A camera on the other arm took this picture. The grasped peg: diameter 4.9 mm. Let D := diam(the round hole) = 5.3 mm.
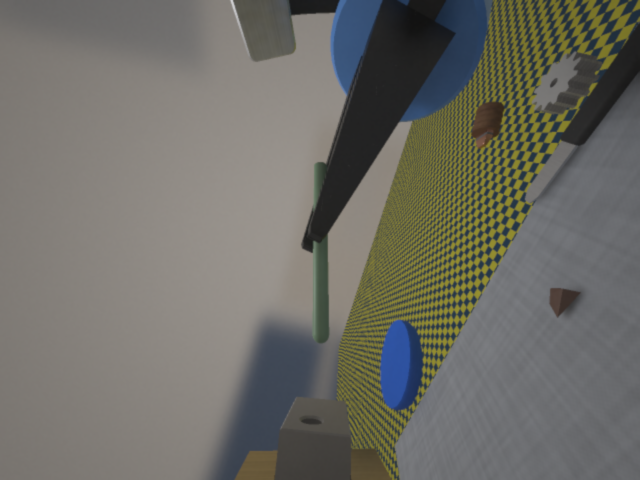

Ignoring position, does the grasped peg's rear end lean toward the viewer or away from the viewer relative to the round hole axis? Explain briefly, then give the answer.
If it were straight, the grasped peg would be seen about 86° from end-on
It's seen about 90° from end-on
Its rear end leans 90 - 86 = 4° away from the viewer, so its leading end points toward the viewer
Answer: Away
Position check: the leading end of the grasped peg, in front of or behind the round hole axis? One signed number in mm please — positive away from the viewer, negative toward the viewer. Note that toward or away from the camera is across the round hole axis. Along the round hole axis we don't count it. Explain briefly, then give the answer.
Leading end at (320, 343), round hole at (311, 419)
Gap along the axis ≈ 17.7 mm
Pushed straight in, it lands at (316, 414)
Its miss has a component of 5.8 px away from the viewer
Scale that way ≈ 1.35 px/mm
Offset = 5.8 / 1.35 = 4.3 mm
Answer: 4.3
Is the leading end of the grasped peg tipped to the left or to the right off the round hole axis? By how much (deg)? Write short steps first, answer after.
Leading end at (320, 343)
50 mm back along its center line: (320, 195)
If it were straight, that would be at (330, 191)
The difference has a component of 9.6 px to the left
At about 2.78 px/mm, that's 9.6 / 2.78 = 3.5 mm
Its rear end leans asin(3.5 / 50) = 4° that way, so its leading end points to the right
Answer: 4° right
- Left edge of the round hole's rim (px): (301, 418)
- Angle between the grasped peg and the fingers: 23°
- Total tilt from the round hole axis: 5°
